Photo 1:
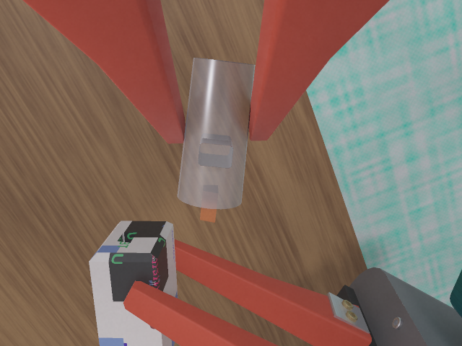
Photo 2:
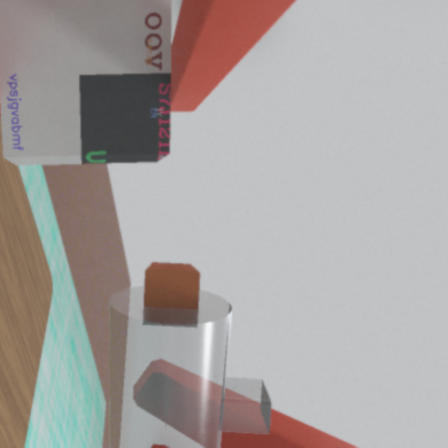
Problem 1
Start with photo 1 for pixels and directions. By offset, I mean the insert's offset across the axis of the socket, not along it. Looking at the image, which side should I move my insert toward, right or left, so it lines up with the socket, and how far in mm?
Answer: Left, 25.6 mm
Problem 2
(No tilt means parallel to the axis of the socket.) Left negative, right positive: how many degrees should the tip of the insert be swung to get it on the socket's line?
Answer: 7.9°
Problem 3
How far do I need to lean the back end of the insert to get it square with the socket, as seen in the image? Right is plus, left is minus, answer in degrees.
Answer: -7.9°
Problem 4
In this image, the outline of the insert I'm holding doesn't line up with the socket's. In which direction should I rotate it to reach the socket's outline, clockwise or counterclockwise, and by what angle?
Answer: Clockwise, 5.1°.
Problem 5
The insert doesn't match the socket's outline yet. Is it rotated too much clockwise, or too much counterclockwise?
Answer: It's rotated too much counterclockwise.
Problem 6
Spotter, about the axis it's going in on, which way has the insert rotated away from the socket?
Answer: Counterclockwise
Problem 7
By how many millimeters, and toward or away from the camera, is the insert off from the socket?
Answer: 18.2 mm toward the camera.
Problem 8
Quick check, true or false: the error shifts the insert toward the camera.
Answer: True
